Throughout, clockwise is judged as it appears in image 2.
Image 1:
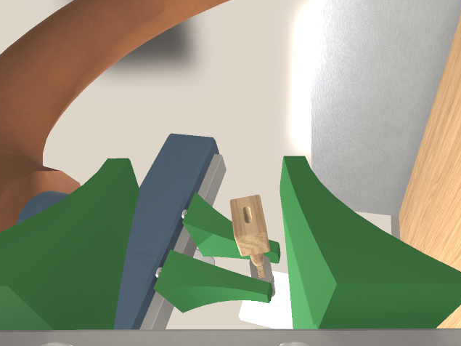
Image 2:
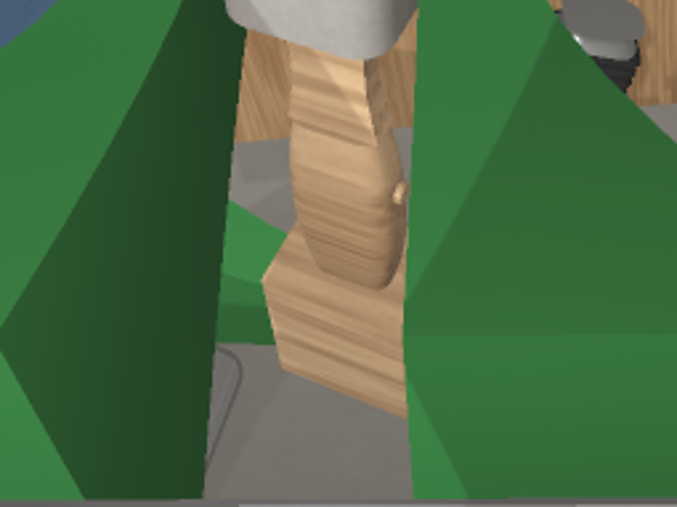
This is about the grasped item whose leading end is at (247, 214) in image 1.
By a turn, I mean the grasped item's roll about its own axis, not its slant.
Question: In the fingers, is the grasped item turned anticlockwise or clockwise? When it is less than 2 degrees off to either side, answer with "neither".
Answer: clockwise
